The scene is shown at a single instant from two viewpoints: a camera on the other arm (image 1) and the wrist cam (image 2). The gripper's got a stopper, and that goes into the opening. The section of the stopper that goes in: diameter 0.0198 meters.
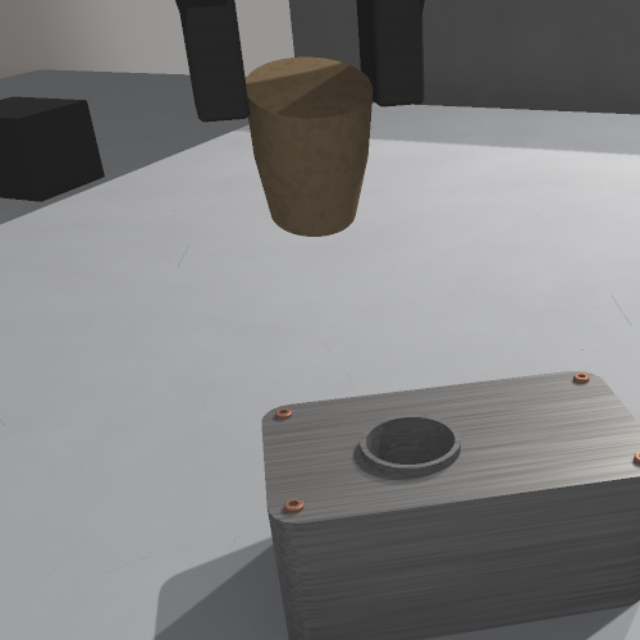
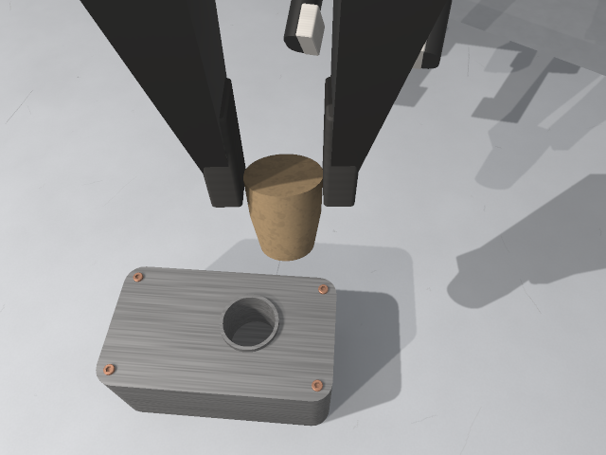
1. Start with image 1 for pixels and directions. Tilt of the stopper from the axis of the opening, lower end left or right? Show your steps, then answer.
Lower end at [313, 211]
20 mm back along its center line: [309, 107]
If it were straight, that would be at [301, 95]
The difference has a component of 8.3 px right
At about 5.93 px/mm, that's 8.3 / 5.93 = 1.4 mm
Its back end leans asin(1.4 / 20) = 4° that way, so its lower end points left
Final answer: Left
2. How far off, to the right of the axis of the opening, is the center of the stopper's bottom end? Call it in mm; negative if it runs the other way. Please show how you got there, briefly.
Lower end at [313, 211], opening at [410, 439]
Gap along the axis ≈ 53.8 mm
Pushed straight in, it lands at [337, 454]
Its miss has a component of 73.5 px left
Scale that way ≈ 4.47 px/mm
Offset = 73.5 / 4.47 = 16.4 mm
Final answer: -16.4
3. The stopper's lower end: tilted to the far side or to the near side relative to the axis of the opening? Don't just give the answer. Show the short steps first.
If it were straight, the stopper would be seen about 74° from end-on
It's seen about 57° from end-on
Its back end leans 74 - 57 = 17° to the near side, so its lower end points to the far side
Final answer: Far side
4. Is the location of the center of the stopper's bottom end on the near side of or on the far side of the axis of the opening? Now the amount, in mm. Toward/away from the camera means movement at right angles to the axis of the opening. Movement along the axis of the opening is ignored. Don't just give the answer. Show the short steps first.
Image 1: lower end at [313, 211], opening at [410, 439]
Image 2: lower end at [287, 242], opening at [249, 321]
Let g be the gap along the axis, d the offset away from image 1's camera, and s the offset to the right in image 1
s ≈ -16.4 mm
In image 1 it looks 42.9 mm out along the axis: 0.85 g + 0.53 d + 0.03 s = 42.9
In image 2 it looks 18.6 mm out along the axis: 0.41 g - 0.8 d + 0.43 s = 18.6
Solving: g = 53.8 mm, d = -4.5 mm
Final answer: Near side, 4.5 mm
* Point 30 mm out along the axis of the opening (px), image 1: [405, 316]
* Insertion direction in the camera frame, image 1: [0.03, 0.83, 0.55]
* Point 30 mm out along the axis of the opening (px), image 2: [239, 284]
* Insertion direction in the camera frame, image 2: [0.01, 0.57, 0.82]
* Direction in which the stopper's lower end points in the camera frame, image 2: [0.03, 0.79, 0.62]
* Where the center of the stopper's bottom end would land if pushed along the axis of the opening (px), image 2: [293, 318]
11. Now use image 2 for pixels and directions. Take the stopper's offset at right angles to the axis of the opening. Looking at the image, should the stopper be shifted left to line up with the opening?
Yes
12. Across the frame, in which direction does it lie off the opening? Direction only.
right
